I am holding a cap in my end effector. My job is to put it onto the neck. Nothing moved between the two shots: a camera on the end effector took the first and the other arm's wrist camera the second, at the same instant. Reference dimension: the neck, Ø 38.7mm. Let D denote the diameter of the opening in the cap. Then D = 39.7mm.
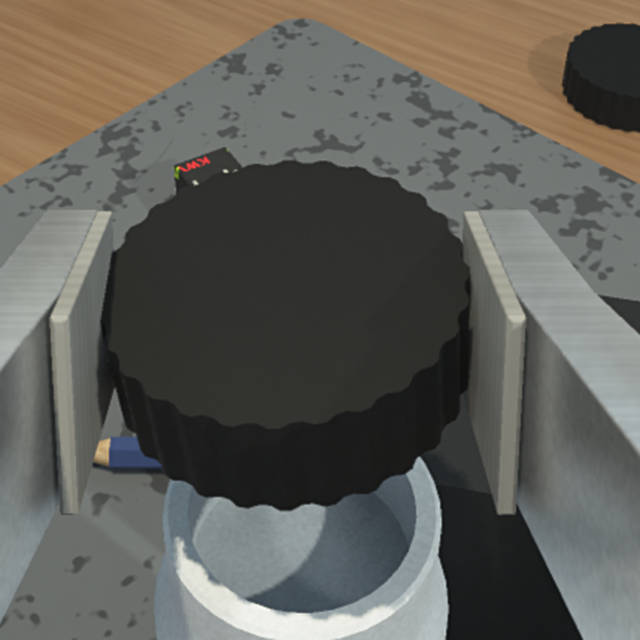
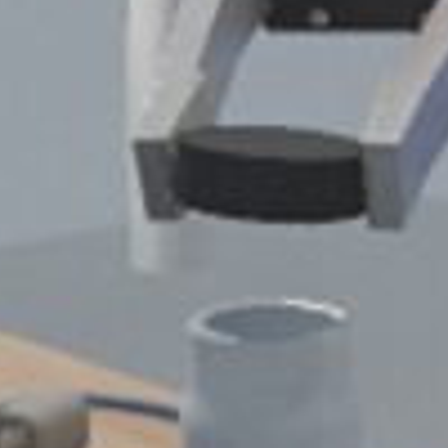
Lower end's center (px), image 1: [292, 359]
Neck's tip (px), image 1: [302, 506]
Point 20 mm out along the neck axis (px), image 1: [303, 414]
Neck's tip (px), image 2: [270, 320]

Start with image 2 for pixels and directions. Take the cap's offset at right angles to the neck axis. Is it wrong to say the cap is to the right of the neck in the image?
No

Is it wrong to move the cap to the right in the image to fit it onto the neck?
Yes

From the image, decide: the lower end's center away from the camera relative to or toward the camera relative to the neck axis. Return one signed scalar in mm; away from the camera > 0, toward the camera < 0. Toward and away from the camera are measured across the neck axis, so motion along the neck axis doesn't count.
-2.3
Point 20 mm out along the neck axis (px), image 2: [268, 236]

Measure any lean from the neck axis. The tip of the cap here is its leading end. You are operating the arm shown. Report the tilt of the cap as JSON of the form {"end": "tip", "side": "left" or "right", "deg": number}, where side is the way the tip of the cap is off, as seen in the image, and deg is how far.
{"end": "tip", "side": "left", "deg": 4.7}

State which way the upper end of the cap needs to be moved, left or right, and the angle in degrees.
Left, 4.7 degrees

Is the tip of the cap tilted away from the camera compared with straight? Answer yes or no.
yes

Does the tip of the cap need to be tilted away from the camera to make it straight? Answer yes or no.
no
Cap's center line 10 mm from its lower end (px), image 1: [285, 303]
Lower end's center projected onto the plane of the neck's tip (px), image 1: [292, 494]
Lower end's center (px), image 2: [271, 202]
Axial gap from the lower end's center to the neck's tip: 28.3 mm
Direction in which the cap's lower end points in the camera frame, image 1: [0.09, 0.80, 0.59]
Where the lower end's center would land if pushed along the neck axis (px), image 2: [273, 323]
